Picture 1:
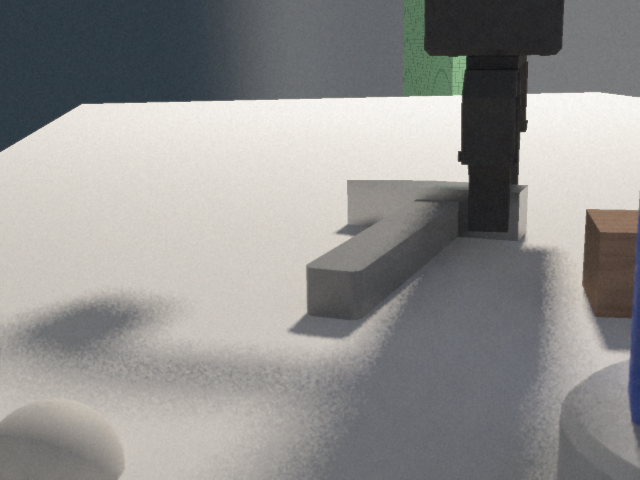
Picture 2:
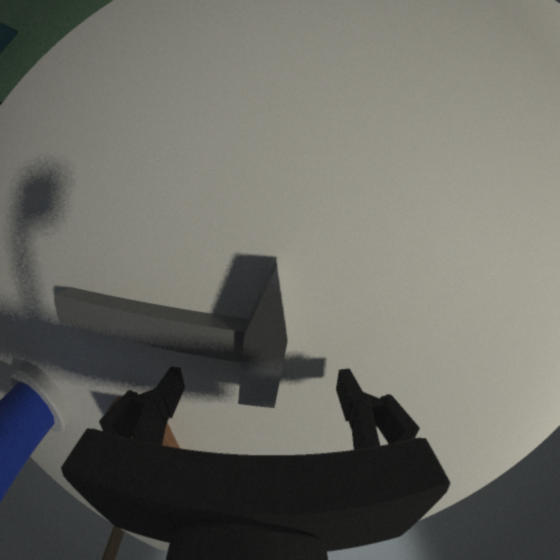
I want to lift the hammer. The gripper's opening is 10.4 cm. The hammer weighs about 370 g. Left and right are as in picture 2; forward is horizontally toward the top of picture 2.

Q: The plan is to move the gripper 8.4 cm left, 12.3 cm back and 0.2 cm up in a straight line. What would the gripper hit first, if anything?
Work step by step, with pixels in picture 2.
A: Path of the gripper's tip: (258, 381) to (179, 469)
Height above the table: 1.4 cm to 1.7 cm
After 4.2 cm, a finger hits the bar at (145, 428).
Answer: The bar
